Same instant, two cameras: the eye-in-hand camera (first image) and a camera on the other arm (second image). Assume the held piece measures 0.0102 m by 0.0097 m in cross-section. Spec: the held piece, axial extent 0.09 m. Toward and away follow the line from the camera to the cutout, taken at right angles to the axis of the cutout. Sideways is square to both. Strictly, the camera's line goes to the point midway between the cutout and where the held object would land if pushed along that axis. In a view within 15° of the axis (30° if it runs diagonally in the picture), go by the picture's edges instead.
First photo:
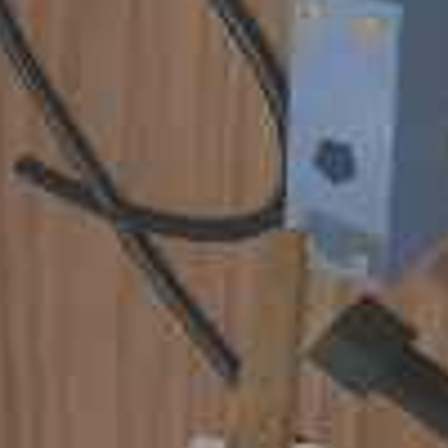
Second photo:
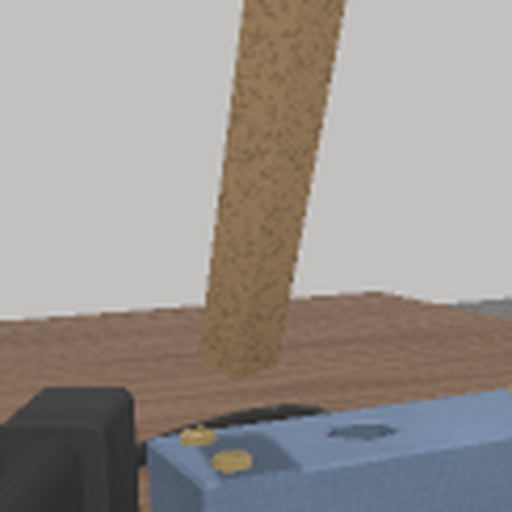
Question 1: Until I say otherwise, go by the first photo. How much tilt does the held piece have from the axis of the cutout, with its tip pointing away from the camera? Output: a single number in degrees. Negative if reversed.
+22

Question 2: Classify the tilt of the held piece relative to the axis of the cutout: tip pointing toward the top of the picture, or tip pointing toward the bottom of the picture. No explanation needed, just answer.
up

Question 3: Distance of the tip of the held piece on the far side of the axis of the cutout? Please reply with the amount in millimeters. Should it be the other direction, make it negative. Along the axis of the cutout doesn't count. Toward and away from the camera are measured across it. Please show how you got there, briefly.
The first photo: tip at (284, 246), cutout at (334, 162)
The second photo: tip at (237, 354), cutout at (362, 429)
Let g be the gap along the axis, d the offset away from the first photo's camera, and s the offset downward in the first photo
s ≈ 8.9 mm
In the first photo it looks 17.8 mm out along the axis: 0.61 g + 0.79 d - 0.02 s = 17.8
In the second photo it looks 10.3 mm out along the axis: 0.97 g + 0.08 d - 0.23 s = 10.3
Solving: g = 11.6 mm, d = 13.8 mm
So: +13.8

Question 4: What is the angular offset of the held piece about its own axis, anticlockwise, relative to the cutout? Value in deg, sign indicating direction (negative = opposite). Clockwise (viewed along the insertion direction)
0

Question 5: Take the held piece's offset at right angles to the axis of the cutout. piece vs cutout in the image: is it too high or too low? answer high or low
low
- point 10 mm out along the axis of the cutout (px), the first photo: (307, 179)
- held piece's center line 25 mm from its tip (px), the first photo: (277, 309)
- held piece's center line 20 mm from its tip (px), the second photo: (258, 223)
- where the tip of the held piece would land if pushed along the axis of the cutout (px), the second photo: (242, 439)
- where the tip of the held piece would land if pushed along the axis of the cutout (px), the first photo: (315, 226)
